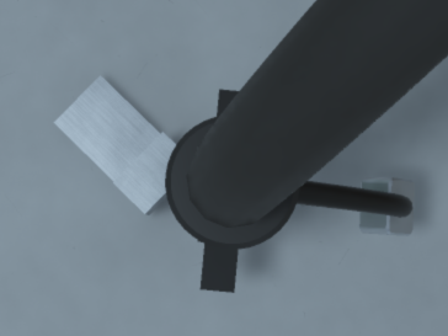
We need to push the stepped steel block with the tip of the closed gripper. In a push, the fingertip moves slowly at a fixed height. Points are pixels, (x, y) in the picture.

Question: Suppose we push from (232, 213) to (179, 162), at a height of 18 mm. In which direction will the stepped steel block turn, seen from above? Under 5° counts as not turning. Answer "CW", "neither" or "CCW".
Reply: CCW
